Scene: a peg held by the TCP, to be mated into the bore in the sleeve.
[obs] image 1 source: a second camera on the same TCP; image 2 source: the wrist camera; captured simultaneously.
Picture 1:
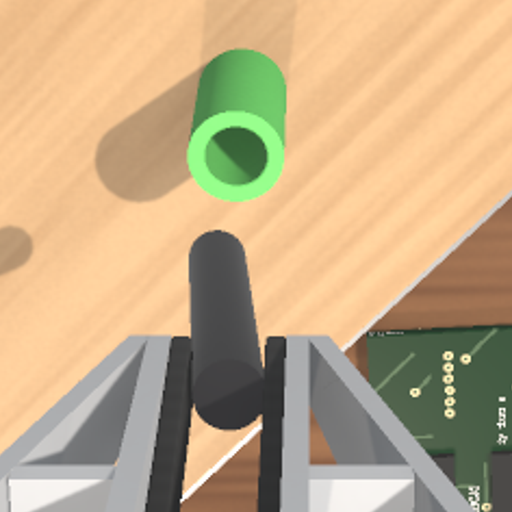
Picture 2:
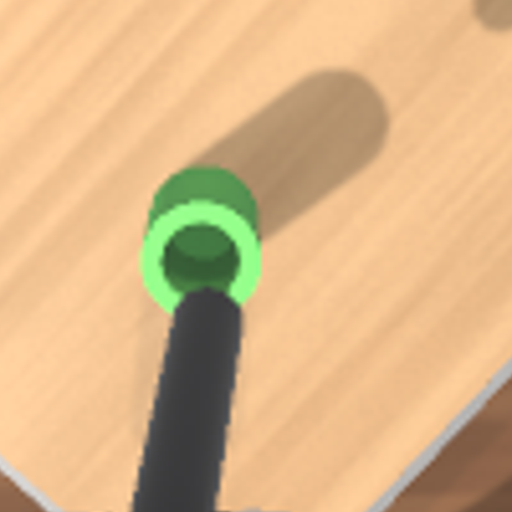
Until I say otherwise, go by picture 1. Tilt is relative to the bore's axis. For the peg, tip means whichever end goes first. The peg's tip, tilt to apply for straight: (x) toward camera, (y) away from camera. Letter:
x
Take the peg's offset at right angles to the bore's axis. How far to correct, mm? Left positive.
-1 mm
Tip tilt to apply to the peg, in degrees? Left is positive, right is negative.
-3°
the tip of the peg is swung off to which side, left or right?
left
